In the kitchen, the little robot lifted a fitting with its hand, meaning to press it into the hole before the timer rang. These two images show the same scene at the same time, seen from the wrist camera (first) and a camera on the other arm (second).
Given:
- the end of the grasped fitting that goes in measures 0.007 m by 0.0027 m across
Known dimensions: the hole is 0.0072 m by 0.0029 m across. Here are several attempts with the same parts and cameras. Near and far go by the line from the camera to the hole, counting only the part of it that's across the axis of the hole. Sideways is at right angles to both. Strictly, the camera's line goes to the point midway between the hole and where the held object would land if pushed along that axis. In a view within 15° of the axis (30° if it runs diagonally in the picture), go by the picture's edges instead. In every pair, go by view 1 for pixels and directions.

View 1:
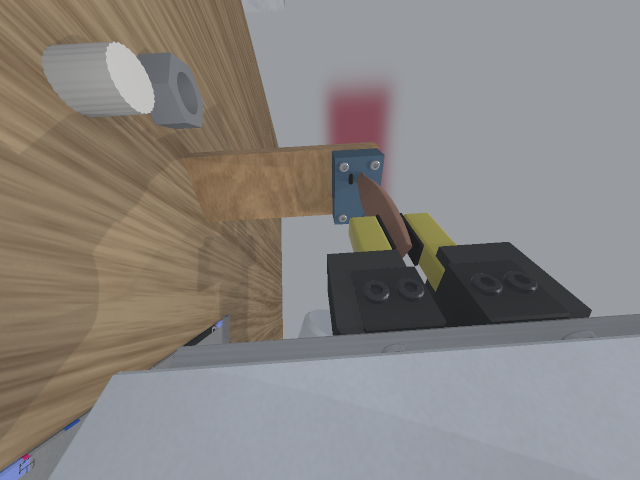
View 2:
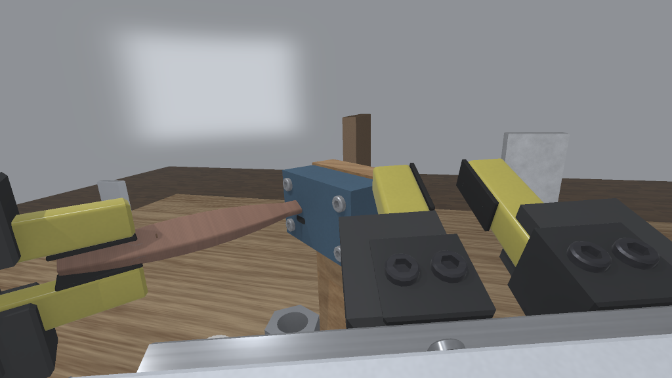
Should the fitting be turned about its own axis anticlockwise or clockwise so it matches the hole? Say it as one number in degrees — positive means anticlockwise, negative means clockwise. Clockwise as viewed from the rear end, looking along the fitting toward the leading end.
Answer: 28.3
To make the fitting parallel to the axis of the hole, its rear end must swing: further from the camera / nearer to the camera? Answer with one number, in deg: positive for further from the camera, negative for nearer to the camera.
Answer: 2.8
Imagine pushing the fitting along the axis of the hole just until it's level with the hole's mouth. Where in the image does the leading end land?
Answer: (360, 177)
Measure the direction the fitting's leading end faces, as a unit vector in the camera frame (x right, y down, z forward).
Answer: [-0.02, -0.54, 0.84]

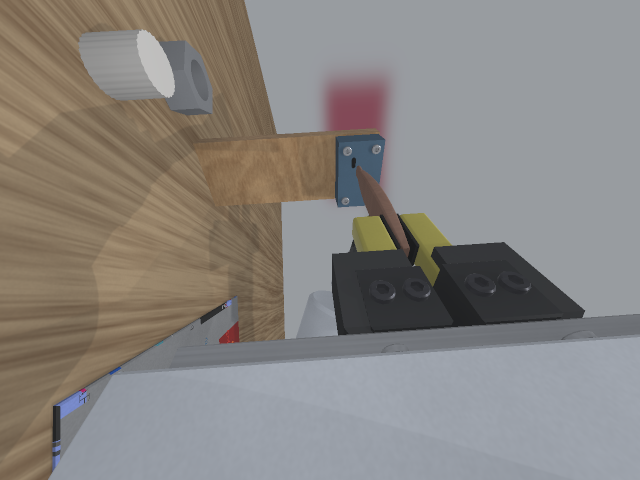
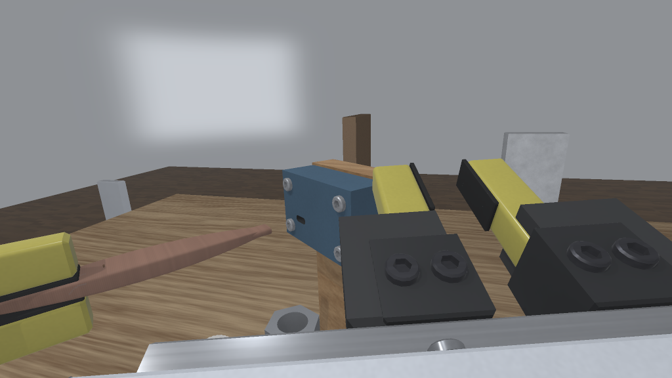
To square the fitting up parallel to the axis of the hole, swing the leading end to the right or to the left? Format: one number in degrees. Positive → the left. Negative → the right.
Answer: 0.1
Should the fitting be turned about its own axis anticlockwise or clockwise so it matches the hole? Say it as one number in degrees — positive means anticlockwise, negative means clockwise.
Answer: 0.0
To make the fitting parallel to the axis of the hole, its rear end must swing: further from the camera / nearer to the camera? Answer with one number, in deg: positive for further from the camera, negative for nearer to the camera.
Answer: -0.1
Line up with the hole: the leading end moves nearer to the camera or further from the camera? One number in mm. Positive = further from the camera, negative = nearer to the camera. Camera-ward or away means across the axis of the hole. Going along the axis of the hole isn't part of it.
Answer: 0
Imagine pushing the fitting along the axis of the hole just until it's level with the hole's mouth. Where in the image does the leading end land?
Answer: (353, 162)
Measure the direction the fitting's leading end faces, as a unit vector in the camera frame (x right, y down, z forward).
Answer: [-0.05, -0.60, 0.80]

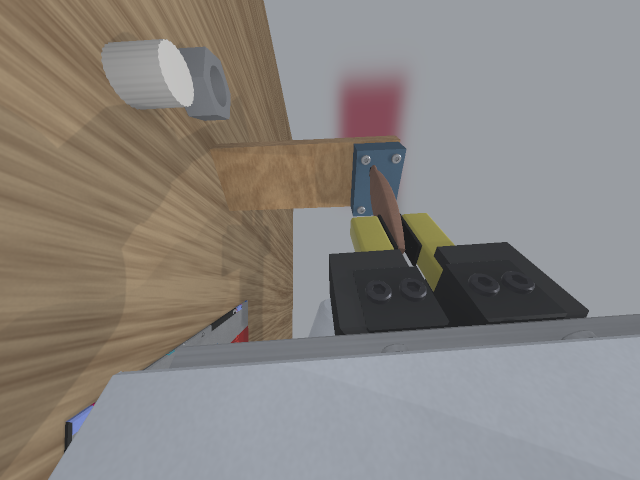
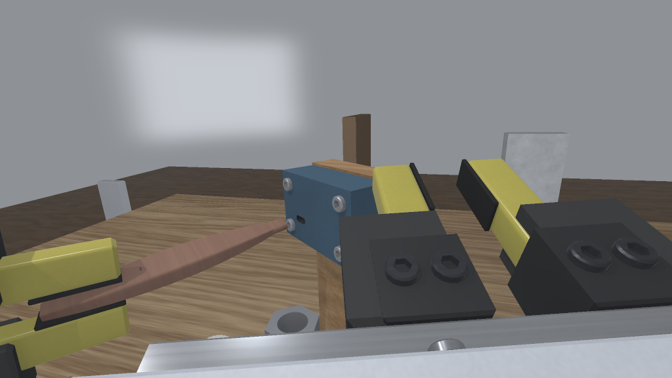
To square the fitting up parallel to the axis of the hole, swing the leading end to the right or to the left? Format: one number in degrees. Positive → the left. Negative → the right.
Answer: 4.1
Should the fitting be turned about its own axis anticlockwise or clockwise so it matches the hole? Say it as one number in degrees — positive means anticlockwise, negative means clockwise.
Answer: 11.9
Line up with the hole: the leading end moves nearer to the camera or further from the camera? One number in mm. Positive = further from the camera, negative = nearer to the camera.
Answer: 4
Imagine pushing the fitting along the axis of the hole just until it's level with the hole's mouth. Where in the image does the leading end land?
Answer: (370, 166)
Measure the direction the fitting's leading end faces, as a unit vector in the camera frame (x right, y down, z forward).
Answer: [0.09, -0.60, 0.79]

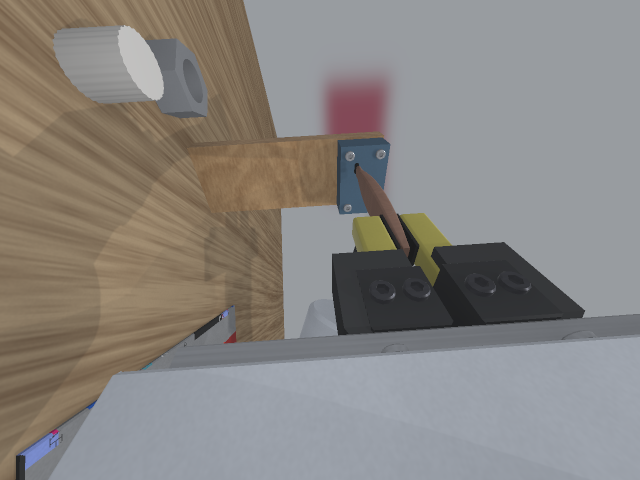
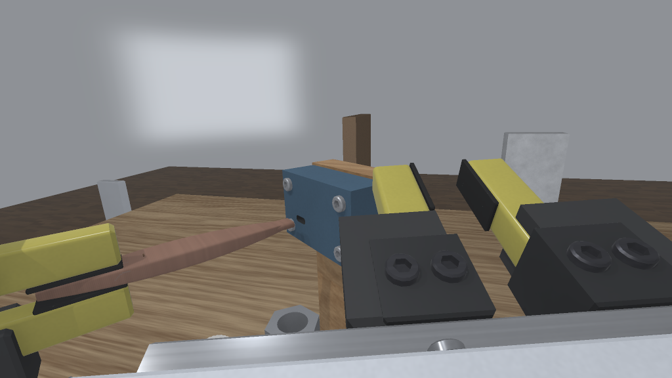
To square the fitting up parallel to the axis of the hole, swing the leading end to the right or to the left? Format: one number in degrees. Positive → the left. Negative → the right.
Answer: 0.0
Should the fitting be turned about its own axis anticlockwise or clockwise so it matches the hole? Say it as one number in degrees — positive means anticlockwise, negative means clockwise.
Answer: 0.0
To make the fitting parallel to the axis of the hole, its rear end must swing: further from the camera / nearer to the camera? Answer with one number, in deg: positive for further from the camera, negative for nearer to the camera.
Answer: 0.0
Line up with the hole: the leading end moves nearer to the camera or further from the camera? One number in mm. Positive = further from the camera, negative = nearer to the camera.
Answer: 0
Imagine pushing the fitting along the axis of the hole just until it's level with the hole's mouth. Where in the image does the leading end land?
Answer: (356, 168)
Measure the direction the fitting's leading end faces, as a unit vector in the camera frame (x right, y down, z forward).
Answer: [-0.05, -0.59, 0.80]

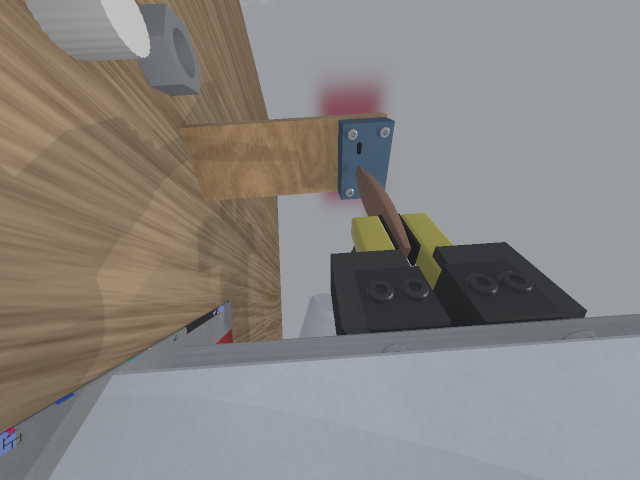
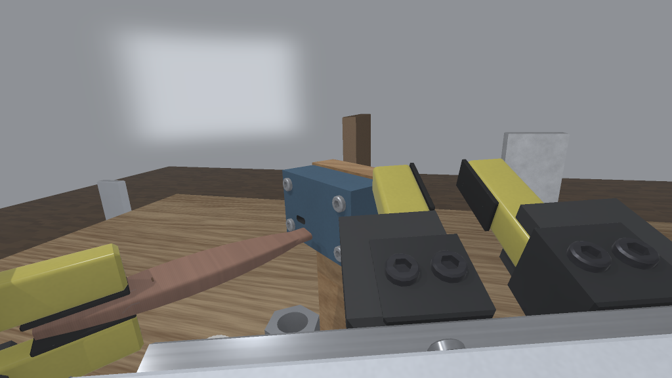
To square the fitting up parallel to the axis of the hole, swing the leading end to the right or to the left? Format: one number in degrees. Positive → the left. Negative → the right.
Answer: 1.2
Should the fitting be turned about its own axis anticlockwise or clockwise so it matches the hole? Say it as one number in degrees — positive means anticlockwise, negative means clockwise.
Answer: 10.6
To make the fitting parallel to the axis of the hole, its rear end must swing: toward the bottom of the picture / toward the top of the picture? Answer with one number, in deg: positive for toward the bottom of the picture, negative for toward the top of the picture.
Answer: -1.1
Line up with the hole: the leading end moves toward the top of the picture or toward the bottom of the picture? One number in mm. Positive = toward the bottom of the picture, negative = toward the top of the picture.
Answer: -12
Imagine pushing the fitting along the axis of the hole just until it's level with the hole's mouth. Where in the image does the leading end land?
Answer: (356, 168)
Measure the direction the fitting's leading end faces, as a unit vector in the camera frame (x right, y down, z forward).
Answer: [-0.05, -0.59, 0.80]
